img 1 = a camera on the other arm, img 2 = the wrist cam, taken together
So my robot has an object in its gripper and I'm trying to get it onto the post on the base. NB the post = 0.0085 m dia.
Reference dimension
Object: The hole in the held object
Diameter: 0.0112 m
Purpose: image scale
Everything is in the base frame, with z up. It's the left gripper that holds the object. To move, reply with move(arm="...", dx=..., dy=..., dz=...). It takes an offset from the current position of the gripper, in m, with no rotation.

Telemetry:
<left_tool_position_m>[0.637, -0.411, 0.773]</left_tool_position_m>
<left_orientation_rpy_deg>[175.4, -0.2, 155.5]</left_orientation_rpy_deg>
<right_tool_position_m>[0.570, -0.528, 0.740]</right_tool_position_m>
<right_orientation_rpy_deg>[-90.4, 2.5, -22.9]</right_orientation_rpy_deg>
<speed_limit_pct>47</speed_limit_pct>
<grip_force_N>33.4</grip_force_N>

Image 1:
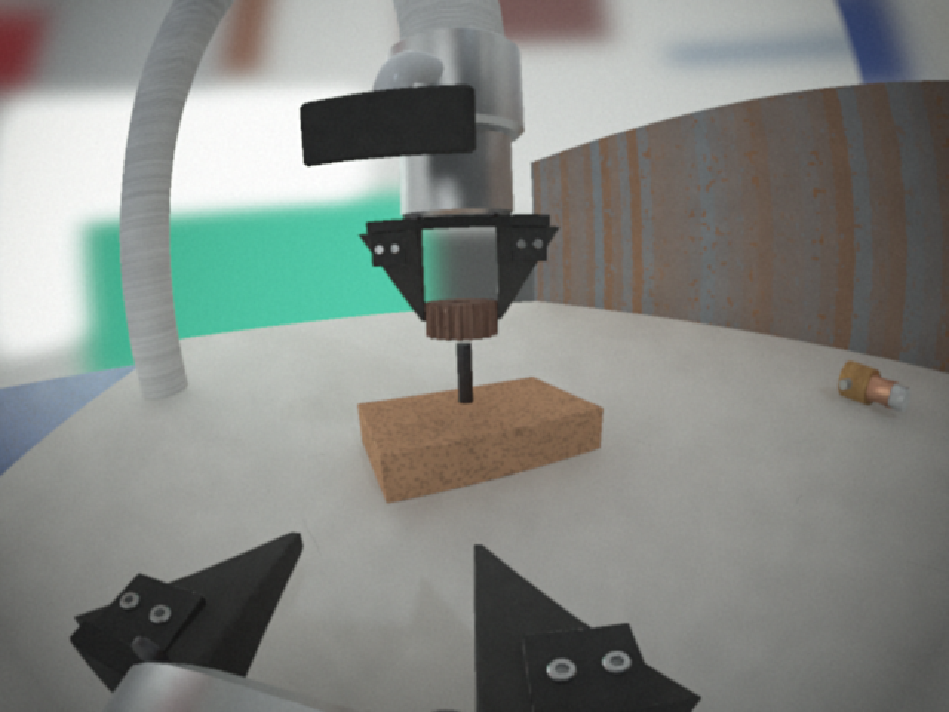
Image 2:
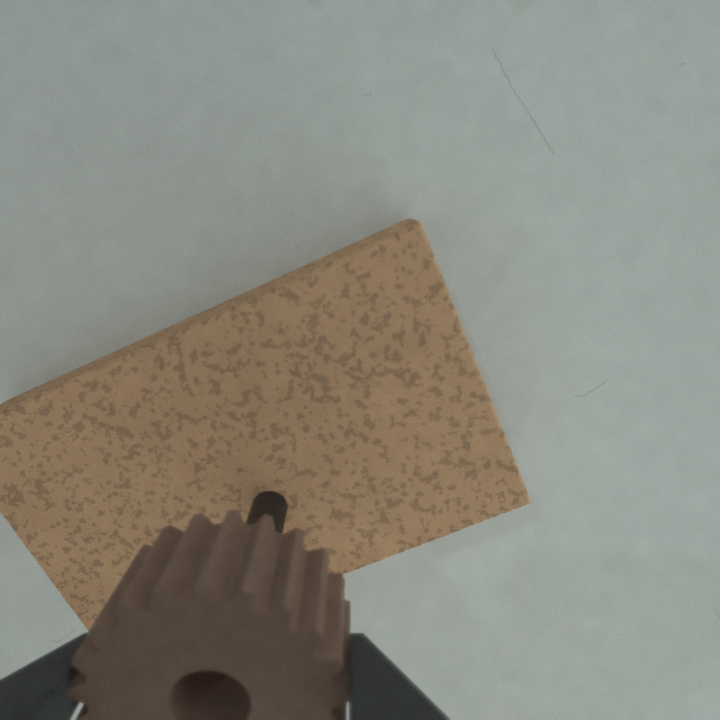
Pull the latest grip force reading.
33.4 N
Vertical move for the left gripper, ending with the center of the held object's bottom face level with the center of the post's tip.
move(arm="left", dx=0.000, dy=0.000, dz=-0.006)
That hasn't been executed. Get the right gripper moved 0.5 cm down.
move(arm="right", dx=0.000, dy=0.000, dz=-0.005)
